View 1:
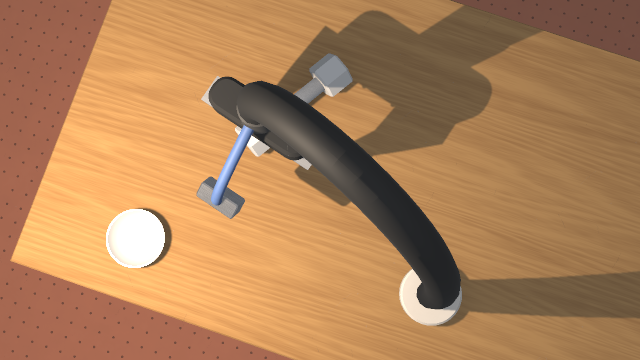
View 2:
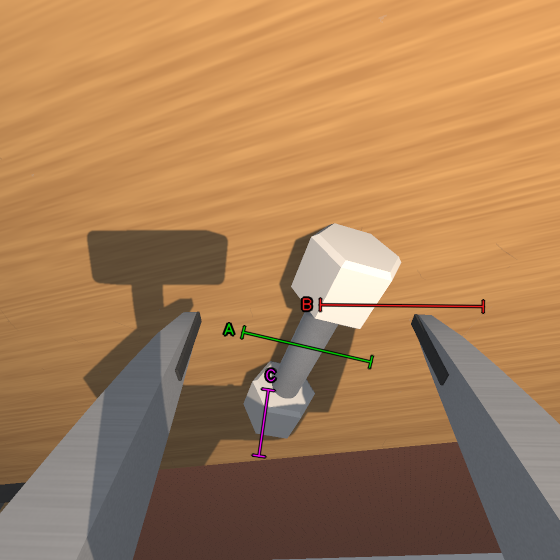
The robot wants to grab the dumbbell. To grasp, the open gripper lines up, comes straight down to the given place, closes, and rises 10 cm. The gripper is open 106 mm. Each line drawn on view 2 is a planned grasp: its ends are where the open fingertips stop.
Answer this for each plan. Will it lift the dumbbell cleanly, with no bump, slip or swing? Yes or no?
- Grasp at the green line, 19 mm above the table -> Yes
